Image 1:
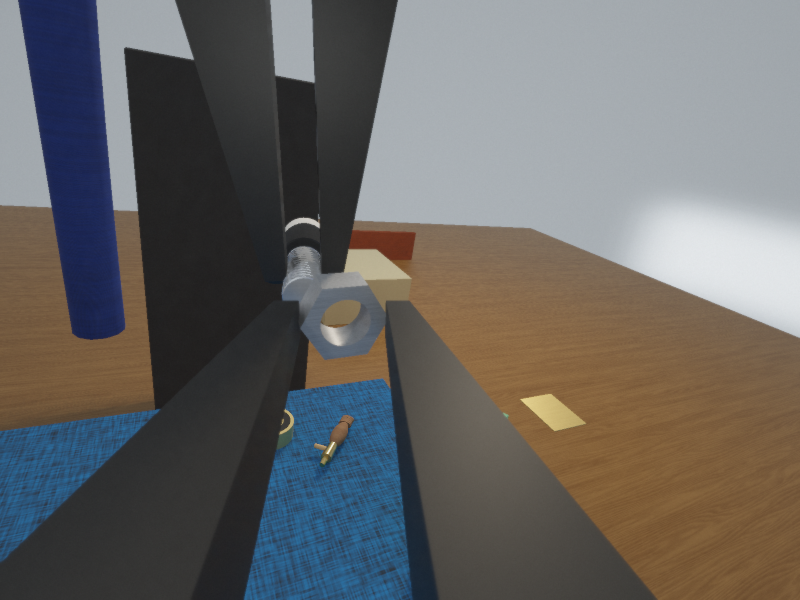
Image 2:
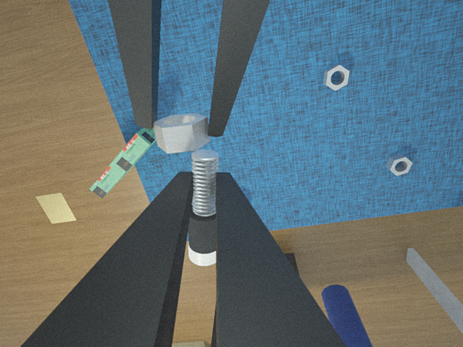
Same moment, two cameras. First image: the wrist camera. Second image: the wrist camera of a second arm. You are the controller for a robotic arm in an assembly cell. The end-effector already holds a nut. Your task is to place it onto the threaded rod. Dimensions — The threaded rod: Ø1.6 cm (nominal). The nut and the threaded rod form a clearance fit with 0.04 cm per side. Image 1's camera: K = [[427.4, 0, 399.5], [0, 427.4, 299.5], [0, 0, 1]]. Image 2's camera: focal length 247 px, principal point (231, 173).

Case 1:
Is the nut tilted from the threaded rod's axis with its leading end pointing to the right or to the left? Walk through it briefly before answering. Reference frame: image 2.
Leading end at (184, 143)
10 mm back along its center line: (181, 126)
If it were straight, that would be at (183, 126)
The difference has a component of 2.5 px to the left
At about 1.88 px/mm, that's 2.5 / 1.88 = 1.3 mm
Its tail end leans asin(1.3 / 10) = 7° that way, so its leading end points to the right
Answer: Right

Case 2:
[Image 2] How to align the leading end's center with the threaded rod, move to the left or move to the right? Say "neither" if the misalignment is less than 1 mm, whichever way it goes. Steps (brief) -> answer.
Leading end at (184, 143), threaded rod at (205, 153)
Gap along the axis ≈ 4.9 mm
Pushed straight on, it lands at (184, 152)
Its miss has a component of 20.5 px to the left
Scale that way ≈ 1.79 px/mm
Offset = 20.5 / 1.79 = 11.5 mm
Answer: Right

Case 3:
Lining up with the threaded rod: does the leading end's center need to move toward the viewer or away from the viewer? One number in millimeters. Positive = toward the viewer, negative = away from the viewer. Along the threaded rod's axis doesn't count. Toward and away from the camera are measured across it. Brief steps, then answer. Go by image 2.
Image 2: leading end at (184, 143), threaded rod at (205, 153)
Image 1: leading end at (337, 306), threaded rod at (304, 297)
Let g be the gap along the axis, d the offset away from image 2's camera, and s the offset to the right in image 2
s ≈ -11.4 mm
In image 2 it looks 5.5 mm out along the axis: 0.93 g + 0.37 d + 0.02 s = 5.5
In image 1 it looks 3.3 mm out along the axis: 0.4 g + 0.91 d + 0.13 s = 3.3
Solving: g = 4.9 mm, d = 3.1 mm
Answer: 3.1
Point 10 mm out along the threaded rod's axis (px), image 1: (303, 308)
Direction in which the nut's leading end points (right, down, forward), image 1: [-0.33, -0.39, 0.86]
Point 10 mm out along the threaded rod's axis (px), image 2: (205, 136)
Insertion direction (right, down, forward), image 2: [-0.05, 0.90, 0.44]
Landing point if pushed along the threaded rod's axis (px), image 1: (336, 301)
